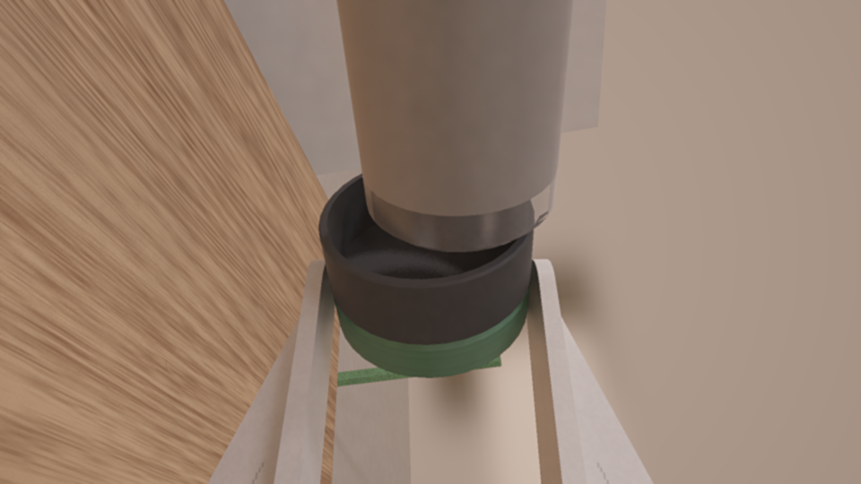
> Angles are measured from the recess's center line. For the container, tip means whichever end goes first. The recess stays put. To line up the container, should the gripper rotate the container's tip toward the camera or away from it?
Rotate the tip 2.2° away from the camera.
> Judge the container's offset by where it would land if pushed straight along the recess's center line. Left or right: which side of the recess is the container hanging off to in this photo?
right
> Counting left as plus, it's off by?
-6.1 mm
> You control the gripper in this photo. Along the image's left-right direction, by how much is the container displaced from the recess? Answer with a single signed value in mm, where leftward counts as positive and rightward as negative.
-6.1 mm
